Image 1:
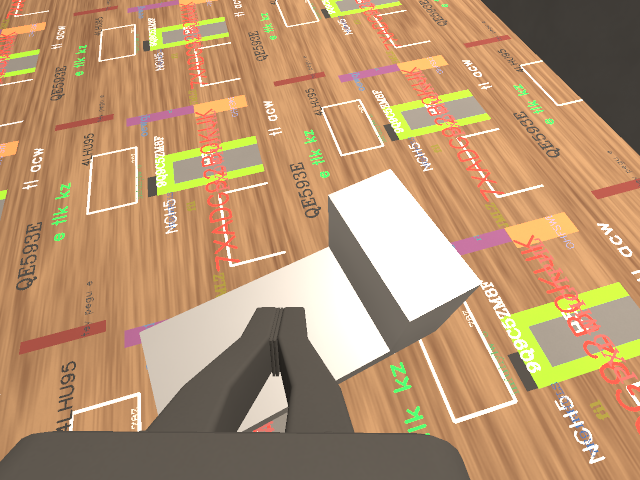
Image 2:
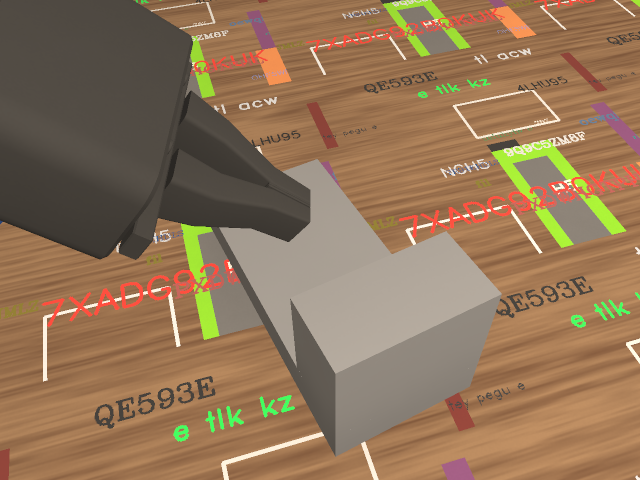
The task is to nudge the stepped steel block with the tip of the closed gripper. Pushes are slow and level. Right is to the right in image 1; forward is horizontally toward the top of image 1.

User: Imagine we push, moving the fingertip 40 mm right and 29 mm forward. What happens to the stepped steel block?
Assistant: It slides along with almost no turn.
